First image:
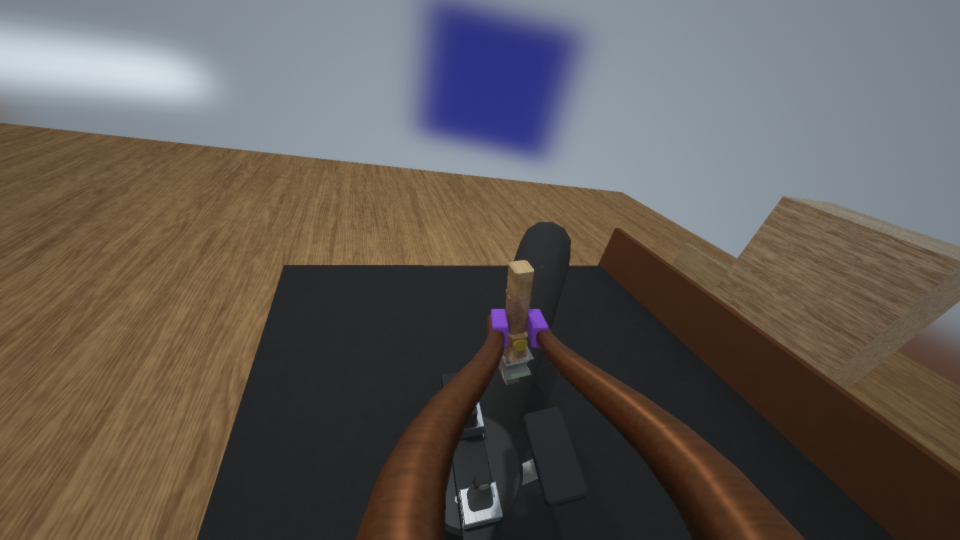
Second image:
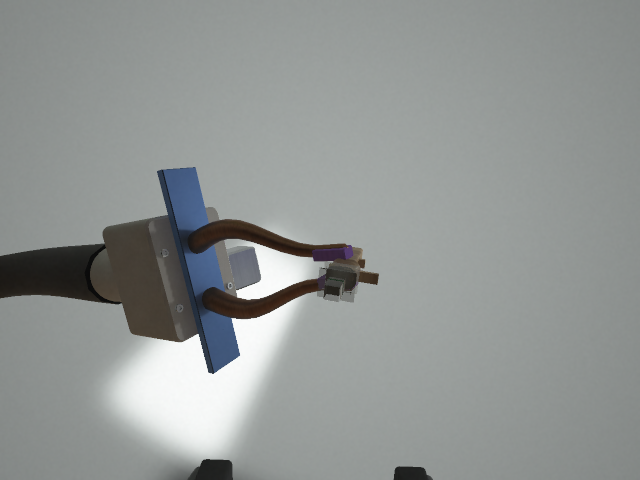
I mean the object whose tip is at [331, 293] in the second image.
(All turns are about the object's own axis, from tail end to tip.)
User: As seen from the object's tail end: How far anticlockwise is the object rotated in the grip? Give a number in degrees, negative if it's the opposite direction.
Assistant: +16.4
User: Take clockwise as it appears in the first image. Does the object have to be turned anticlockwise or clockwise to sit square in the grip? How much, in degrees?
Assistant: clockwise, 16.4°
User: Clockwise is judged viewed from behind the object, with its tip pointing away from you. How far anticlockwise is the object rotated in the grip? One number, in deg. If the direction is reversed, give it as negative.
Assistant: +16.4
